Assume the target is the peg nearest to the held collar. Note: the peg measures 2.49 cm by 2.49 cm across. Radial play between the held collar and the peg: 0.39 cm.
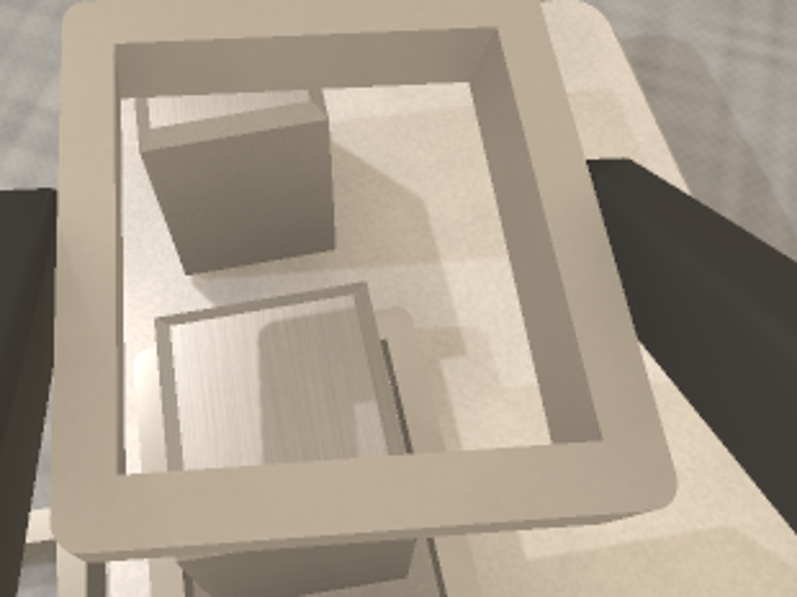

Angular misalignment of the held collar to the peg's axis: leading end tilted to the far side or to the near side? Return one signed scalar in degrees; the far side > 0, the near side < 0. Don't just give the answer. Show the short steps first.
Leading end at (317, 263)
10 mm back along its center line: (332, 221)
If it were straight, that would be at (313, 211)
The difference has a component of 11.9 px to the near side
At about 12.32 px/mm, that's 11.9 / 12.32 = 1.0 mm
Its tail end leans asin(1.0 / 10) = 6° that way, so its leading end points to the far side
Answer: 6

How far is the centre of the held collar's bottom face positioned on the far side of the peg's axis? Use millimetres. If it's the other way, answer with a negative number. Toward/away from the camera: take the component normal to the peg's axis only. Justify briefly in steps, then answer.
Leading end at (317, 263), peg at (276, 406)
Gap along the axis ≈ 28.8 mm
Pushed straight on, it lands at (327, 367)
Its miss has a component of 29.9 px to the far side
Scale that way ≈ 9.74 px/mm
Offset = 29.9 / 9.74 = 3.1 mm
Answer: 3.1

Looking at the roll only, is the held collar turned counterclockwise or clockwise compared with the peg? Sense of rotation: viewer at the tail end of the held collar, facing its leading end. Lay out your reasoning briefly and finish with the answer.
Across its leading end, its midline runs from (70, 277) to (557, 249)
Matched to the peg, that would run from (70, 294) to (552, 233)
So it's rolled about 4° clockwise
Answer: Clockwise

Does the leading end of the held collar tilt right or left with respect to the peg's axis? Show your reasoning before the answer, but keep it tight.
Leading end at (317, 263)
10 mm back along its center line: (332, 221)
If it were straight, that would be at (313, 211)
The difference has a component of 17.1 px right
At about 13.17 px/mm, that's 17.1 / 13.17 = 1.3 mm
Its tail end leans asin(1.3 / 10) = 7° that way, so its leading end points left
Answer: Left

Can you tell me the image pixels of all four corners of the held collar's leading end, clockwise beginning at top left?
(74, 59), (503, 40), (628, 522), (65, 565)

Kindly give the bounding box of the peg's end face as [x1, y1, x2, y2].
[170, 294, 397, 533]
